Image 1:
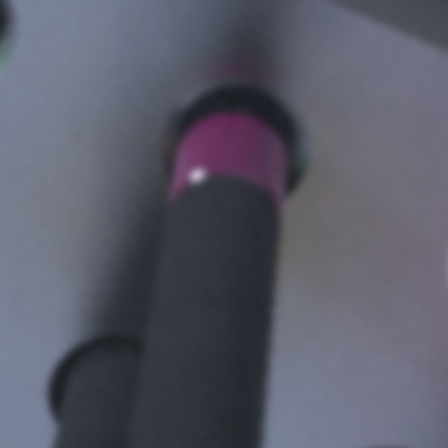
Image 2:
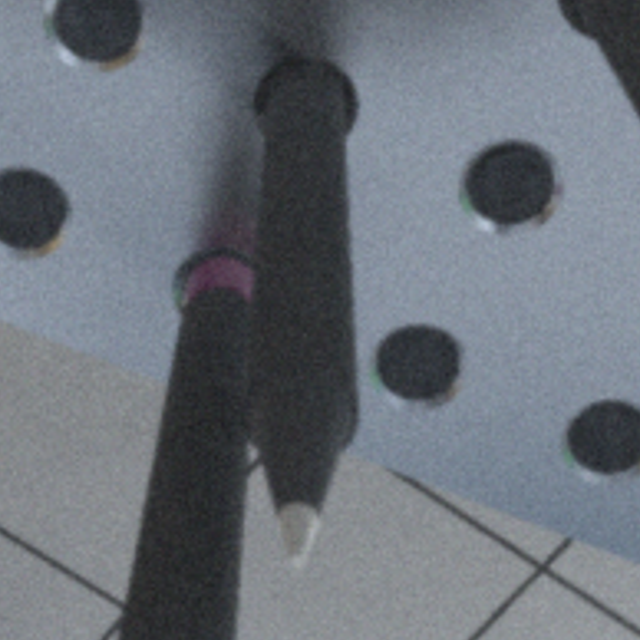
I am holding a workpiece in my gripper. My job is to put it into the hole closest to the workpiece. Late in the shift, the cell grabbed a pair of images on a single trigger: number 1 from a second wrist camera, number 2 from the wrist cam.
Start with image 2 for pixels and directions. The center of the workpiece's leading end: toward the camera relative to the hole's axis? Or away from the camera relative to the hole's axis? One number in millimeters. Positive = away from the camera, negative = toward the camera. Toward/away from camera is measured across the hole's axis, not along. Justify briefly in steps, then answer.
Image 2: leading end at [223, 289], hole at [222, 291]
Image 1: leading end at [232, 156], hole at [235, 148]
Let g be the gap along the axis, d the offset away from image 2's camera, and s the offset to the right in image 2
s ≈ 0.2 mm
In image 2 it looks -0.3 mm out along the axis: 0.45 g + 0.89 d = -0.3
In image 1 it looks 0.7 mm out along the axis: 0.39 g - 0.92 d - 0.03 s = 0.7
Solving: g = 0.5 mm, d = -0.6 mm
So: -0.6
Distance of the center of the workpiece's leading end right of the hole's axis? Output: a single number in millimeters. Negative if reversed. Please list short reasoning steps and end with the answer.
Leading end at [223, 289], hole at [222, 291]
Gap along the axis ≈ 0.5 mm
Pushed straight in, it lands at [223, 287]
Its miss has a component of 1.2 px right
Scale that way ≈ 8.22 px/mm
Offset = 1.2 / 8.22 = 0.1 mm
So: 0.1
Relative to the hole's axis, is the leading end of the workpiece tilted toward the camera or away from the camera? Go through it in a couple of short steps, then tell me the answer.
Leading end at [223, 289]
50 mm back along its center line: [197, 489]
If it were straight, that would be at [192, 534]
The difference has a component of 43.7 px toward the camera
At about 9.37 px/mm, that's 43.7 / 9.37 = 4.7 mm
Its rear end leans asin(4.7 / 50) = 5° that way, so its leading end points away from the camera
So: away
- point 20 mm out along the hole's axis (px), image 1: [222, 253]
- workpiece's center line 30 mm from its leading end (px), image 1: [206, 359]
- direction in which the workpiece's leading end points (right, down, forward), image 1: [0.08, -0.51, 0.86]
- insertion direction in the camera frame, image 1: [0.07, -0.43, 0.90]
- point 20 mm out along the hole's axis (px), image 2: [211, 373]
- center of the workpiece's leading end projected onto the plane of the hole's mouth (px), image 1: [233, 153]
